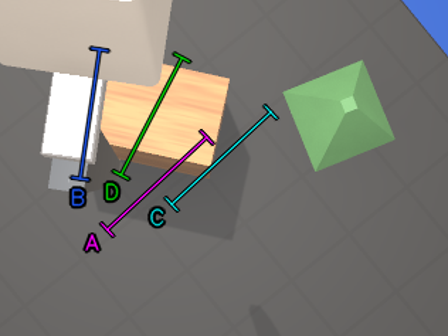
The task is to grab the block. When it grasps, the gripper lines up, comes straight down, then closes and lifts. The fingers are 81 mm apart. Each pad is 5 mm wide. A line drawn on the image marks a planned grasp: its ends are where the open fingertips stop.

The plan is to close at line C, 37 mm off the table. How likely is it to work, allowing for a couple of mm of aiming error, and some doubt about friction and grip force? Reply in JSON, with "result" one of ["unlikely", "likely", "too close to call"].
{"result": "unlikely"}
